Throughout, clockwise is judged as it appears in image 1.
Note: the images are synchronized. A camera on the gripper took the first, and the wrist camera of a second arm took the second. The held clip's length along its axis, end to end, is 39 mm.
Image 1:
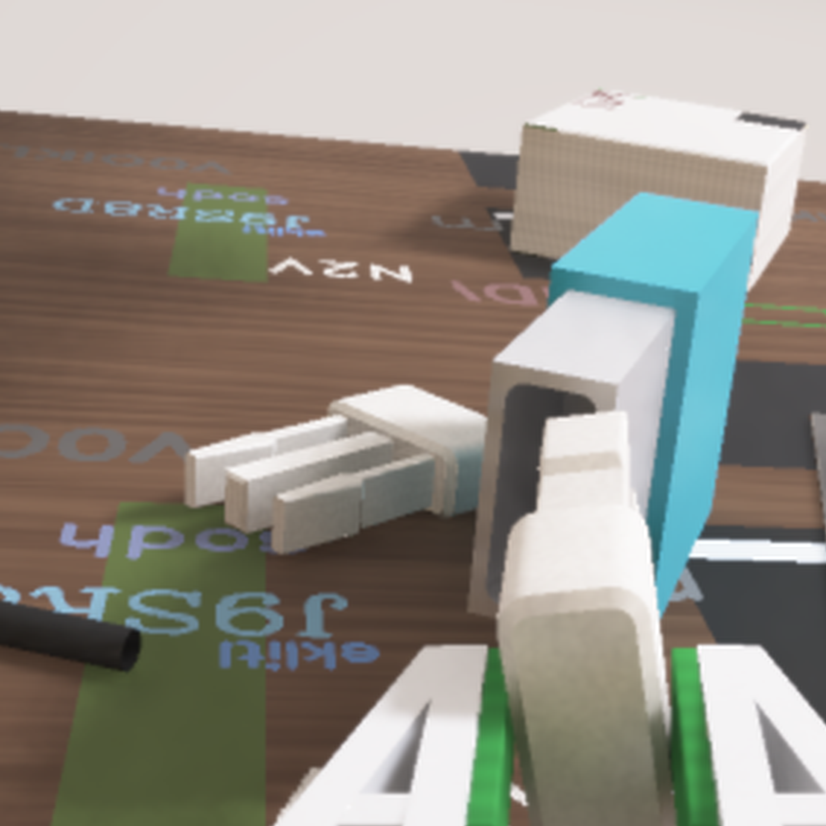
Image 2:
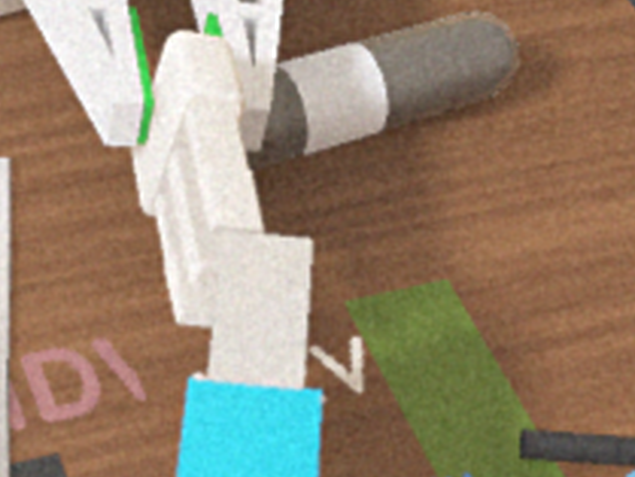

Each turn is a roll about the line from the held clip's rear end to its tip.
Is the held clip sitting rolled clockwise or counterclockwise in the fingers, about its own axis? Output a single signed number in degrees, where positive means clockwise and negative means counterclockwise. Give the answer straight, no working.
-7
